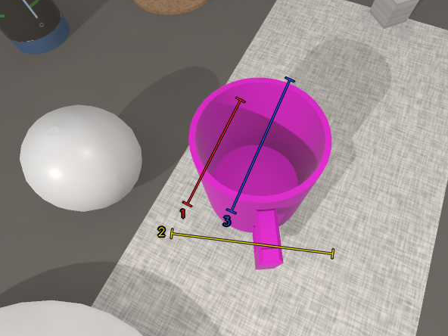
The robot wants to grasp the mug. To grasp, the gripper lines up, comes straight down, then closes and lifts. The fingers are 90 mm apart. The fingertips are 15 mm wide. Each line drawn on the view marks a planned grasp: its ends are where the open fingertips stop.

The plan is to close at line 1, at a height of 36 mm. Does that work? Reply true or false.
false
